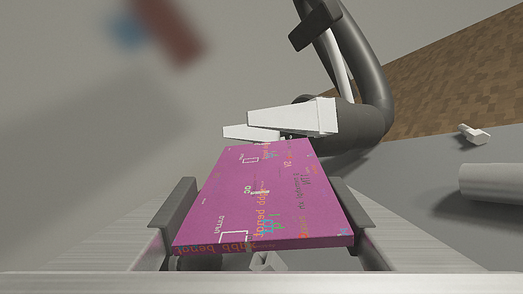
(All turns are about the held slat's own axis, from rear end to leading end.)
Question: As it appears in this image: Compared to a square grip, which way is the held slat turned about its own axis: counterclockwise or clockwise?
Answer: counterclockwise
